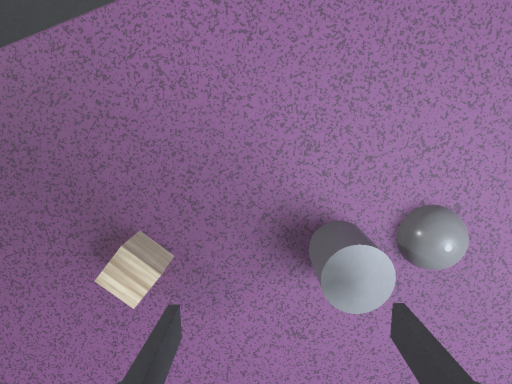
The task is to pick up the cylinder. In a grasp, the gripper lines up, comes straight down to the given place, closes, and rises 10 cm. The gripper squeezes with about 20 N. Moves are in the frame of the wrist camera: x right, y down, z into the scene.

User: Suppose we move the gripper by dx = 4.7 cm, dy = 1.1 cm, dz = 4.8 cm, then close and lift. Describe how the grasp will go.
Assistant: It slips out as the fingers close.
